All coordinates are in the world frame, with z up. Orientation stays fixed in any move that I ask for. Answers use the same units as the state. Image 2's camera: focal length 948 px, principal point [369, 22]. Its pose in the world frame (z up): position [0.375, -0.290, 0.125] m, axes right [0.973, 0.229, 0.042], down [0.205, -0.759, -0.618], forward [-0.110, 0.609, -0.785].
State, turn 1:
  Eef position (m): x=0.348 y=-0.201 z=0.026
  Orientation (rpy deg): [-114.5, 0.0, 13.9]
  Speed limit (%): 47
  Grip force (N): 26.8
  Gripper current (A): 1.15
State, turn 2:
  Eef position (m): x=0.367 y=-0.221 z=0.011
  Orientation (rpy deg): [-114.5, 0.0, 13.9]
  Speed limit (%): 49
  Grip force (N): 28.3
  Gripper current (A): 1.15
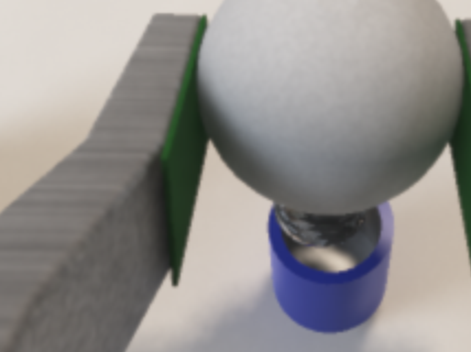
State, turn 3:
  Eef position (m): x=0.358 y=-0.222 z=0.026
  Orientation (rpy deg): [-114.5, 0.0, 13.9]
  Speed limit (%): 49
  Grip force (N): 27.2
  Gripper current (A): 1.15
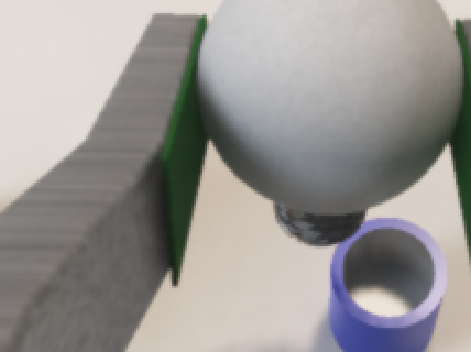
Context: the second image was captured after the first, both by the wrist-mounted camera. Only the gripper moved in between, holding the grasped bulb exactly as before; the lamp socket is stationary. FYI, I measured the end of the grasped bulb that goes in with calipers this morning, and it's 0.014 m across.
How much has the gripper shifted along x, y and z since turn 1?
x=0.010 y=-0.021 z=0.000

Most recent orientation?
[-114.5, 0.0, 13.9]
